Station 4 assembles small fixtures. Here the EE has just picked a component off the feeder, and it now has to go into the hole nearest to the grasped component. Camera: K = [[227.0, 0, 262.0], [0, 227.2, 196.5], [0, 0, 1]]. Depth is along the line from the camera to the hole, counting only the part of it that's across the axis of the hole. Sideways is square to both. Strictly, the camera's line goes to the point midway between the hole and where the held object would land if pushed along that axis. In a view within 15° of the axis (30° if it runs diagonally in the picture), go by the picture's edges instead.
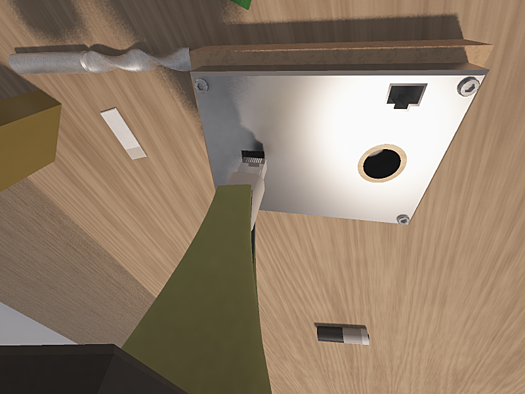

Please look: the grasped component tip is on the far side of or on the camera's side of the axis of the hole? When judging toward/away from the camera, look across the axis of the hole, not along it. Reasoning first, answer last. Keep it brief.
Tip at (255, 162), hole at (253, 157)
Gap along the axis ≈ 8.3 mm
Pushed straight in, it lands at (258, 155)
Its miss has a component of 4.2 px towards the camera
Scale that way ≈ 1.6 px/mm
Offset = 4.2 / 1.6 = 2.6 mm
=> camera's side
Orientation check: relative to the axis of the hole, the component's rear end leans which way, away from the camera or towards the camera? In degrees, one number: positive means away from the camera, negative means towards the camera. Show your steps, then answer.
If it were straight, the component would be seen about 33° from end-on
It's seen about 41° from end-on
Its rear end leans 41 - 33 = 8° away from the camera, so its tip points towards the camera
=> 8
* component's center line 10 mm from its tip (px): (250, 175)
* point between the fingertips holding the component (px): (238, 205)
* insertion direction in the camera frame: [0.18, -0.62, 0.76]
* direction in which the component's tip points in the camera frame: [0.22, -0.72, 0.66]
